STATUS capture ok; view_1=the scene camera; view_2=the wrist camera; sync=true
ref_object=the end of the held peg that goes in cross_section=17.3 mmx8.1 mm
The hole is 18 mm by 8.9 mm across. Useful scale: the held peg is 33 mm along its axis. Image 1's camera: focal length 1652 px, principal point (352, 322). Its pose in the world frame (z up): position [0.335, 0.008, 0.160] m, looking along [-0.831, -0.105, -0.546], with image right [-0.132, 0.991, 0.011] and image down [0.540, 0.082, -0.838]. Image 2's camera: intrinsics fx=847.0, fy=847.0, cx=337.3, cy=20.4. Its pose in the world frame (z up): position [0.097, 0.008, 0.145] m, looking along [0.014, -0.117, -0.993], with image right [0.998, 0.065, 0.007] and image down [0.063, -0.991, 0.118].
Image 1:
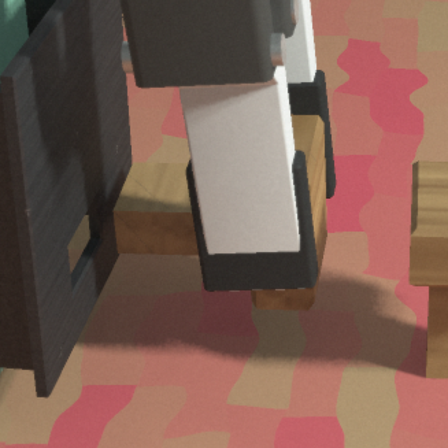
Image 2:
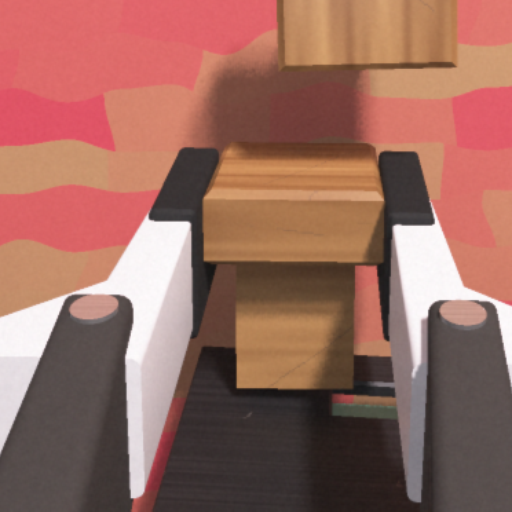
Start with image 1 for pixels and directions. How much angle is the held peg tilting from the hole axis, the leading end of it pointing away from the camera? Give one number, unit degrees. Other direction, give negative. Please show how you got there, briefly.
If it were straight, the held peg would be seen about 76° from end-on
It's seen about 78° from end-on
Its back end leans 78 - 76 = 2° away from the camera, so its leading end points toward the camera
Answer: -2

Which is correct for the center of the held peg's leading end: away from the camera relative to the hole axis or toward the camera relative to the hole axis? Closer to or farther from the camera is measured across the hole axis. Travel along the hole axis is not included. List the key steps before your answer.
Image 1: leading end at (125, 206), hole at (86, 242)
Image 2: leading end at (296, 373), hole at (391, 400)
Let g be the gap along the axis, d the offset away from image 1's camera, and s the offset downward in image 1
s ≈ -6.4 mm
In image 1 it looks 6.1 mm out along the axis: 0.96 g + 0.26 d = 6.1
In image 2 it looks -14.8 mm across the axis (right is positive): -0.91 d + 0.41 s = -14.8
Solving: g = 2.7 mm, d = 13.4 mm
Answer: Away

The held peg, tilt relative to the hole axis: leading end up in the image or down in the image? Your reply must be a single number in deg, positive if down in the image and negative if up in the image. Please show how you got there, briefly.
Leading end at (125, 206)
30 mm back along its center line: (301, 211)
If it were straight, that would be at (300, 220)
The difference has a component of 8.8 px up in the image
At about 5.95 px/mm, that's 8.8 / 5.95 = 1.5 mm
Its back end leans asin(1.5 / 30) = 3° that way, so its leading end points down in the image
Answer: 3

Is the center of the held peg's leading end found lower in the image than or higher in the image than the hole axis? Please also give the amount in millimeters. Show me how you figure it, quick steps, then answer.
Leading end at (125, 206), hole at (86, 242)
Gap along the axis ≈ 2.7 mm
Pushed straight in, it lands at (110, 205)
Its miss has a component of 38.8 px up in the image
Scale that way ≈ 6.02 px/mm
Offset = 38.8 / 6.02 = 6.4 mm
Answer: 6.4 mm higher
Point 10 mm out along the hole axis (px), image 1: (146, 247)
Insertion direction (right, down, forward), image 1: [-0.99, -0.08, 0.10]
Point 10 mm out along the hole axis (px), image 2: (396, 337)
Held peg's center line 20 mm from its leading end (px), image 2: (296, 248)
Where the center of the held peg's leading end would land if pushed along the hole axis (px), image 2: (294, 390)

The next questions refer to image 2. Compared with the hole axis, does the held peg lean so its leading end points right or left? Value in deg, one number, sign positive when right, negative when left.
3

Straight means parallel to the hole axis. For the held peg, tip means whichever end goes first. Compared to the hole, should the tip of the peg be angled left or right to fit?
Left.

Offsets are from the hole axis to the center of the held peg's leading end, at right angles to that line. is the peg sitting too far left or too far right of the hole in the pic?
too far left
